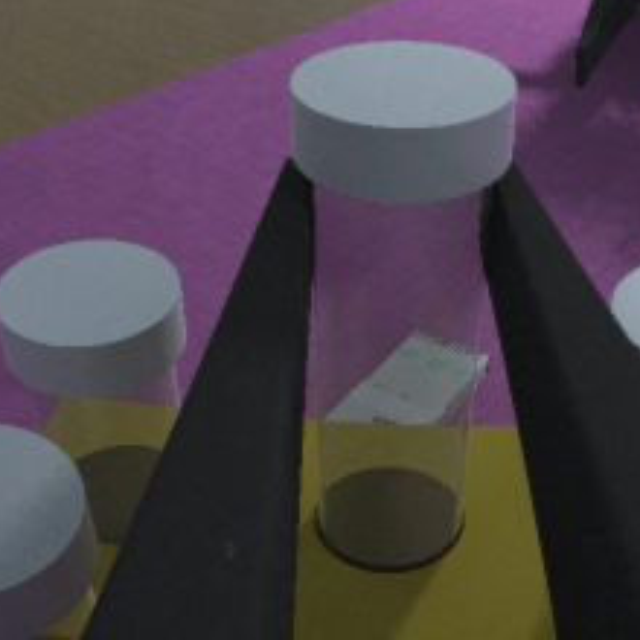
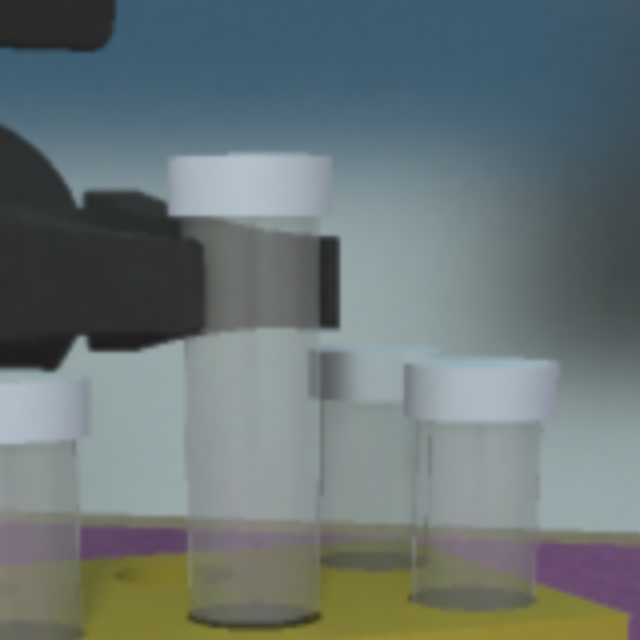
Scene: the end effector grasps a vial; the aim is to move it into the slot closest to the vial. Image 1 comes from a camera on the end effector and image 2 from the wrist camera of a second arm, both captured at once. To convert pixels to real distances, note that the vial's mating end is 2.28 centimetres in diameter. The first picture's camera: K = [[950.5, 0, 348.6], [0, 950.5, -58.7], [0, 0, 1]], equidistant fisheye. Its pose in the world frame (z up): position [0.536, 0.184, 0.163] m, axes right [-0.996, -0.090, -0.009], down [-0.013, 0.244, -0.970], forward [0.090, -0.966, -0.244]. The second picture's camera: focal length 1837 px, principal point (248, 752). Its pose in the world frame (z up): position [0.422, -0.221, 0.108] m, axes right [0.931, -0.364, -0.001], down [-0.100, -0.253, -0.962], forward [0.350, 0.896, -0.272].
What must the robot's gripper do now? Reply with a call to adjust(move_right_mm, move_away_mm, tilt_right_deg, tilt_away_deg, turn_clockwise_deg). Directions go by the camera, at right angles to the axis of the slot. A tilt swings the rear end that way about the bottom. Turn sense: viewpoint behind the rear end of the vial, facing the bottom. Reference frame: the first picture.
adjust(-0.2, 0.0, -1, 0, 0)

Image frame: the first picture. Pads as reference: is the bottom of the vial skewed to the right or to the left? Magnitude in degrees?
0 deg

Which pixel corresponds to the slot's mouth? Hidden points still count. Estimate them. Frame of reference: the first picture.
(388, 517)

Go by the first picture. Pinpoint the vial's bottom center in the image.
(390, 516)

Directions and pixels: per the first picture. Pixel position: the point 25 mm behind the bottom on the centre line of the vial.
(394, 407)

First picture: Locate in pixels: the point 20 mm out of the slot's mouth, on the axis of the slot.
(390, 432)

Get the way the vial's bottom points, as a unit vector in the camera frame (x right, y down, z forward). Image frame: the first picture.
[0.00, 0.97, 0.24]

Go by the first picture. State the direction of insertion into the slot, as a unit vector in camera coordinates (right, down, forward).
[0.01, 0.97, 0.24]

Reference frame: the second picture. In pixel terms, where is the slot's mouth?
(254, 616)

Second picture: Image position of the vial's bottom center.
(253, 614)

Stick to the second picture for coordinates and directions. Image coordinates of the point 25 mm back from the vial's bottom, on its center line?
(252, 473)

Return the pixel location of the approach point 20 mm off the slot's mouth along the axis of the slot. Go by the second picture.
(254, 503)

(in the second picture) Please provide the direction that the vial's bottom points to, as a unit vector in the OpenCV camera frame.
[0.01, 0.96, 0.28]

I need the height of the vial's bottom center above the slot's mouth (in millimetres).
0.2

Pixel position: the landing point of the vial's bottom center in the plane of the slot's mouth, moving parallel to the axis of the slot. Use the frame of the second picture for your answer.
(253, 616)

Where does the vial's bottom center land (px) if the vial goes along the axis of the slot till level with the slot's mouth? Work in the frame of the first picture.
(390, 517)
